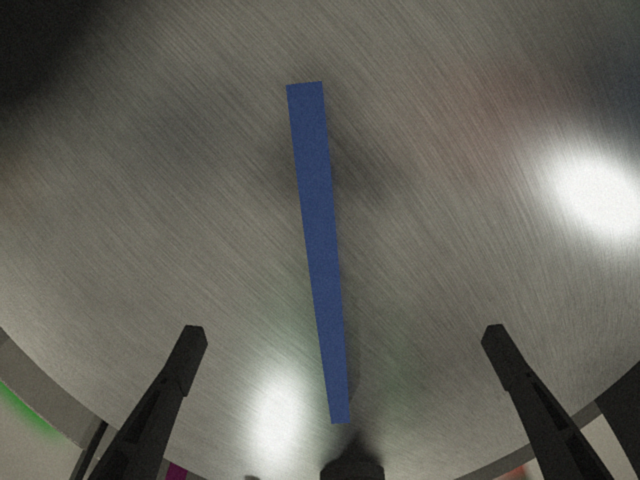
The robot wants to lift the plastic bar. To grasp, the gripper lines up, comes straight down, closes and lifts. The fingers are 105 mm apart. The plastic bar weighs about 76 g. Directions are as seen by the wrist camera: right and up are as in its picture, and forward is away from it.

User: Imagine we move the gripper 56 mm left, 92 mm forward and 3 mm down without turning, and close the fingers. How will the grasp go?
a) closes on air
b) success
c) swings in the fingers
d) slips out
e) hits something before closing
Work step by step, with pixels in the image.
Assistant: Open fingertips: (179, 294) and (330, 300)
Their height above the table: 3 mm
Way in: a finger hits the plastic bar at (332, 311).
Answer: e

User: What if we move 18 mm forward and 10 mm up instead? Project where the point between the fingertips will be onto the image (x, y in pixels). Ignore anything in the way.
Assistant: (346, 303)

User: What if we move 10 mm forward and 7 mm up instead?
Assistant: (347, 315)
